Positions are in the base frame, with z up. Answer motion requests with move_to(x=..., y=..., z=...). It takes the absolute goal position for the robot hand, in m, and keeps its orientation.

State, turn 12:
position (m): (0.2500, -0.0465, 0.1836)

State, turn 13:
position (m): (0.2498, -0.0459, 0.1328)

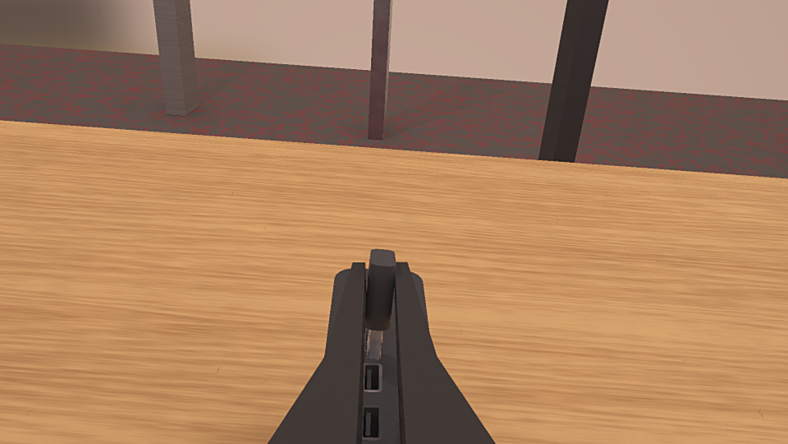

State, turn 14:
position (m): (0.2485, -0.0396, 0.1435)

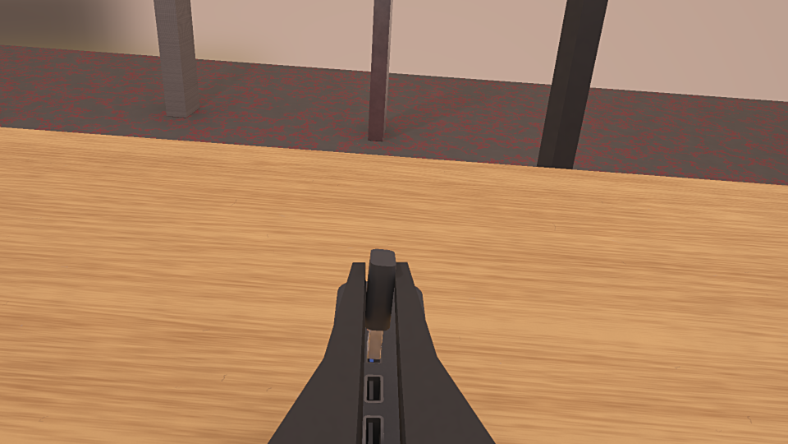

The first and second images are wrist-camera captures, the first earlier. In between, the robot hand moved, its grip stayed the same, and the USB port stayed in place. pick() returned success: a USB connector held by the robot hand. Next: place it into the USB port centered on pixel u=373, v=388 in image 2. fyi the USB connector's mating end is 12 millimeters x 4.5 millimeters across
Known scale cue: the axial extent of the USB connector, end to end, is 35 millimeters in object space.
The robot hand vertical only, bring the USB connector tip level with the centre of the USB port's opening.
move_to(x=0.2485, y=-0.0396, z=0.1286)
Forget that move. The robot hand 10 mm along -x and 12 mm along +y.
move_to(x=0.2385, y=-0.0276, z=0.1435)
